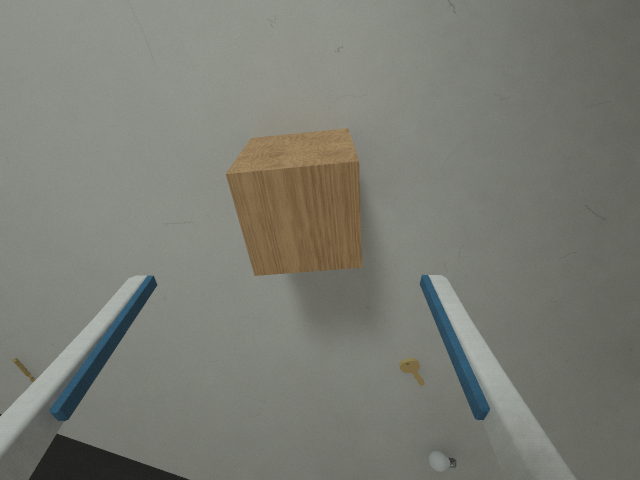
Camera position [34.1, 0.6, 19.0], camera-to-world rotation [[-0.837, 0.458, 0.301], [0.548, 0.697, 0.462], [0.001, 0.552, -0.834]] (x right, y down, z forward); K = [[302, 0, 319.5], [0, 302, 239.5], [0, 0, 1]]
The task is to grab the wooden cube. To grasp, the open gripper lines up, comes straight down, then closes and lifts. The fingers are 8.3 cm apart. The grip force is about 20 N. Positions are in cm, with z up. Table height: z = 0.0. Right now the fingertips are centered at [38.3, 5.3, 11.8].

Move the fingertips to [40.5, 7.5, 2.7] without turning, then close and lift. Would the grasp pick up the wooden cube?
Yes

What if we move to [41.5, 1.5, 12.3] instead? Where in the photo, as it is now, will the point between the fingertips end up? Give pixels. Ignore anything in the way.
[111, 253]

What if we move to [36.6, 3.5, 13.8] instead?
[294, 256]

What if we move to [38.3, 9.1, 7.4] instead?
[342, 268]

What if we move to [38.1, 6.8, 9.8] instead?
[321, 267]
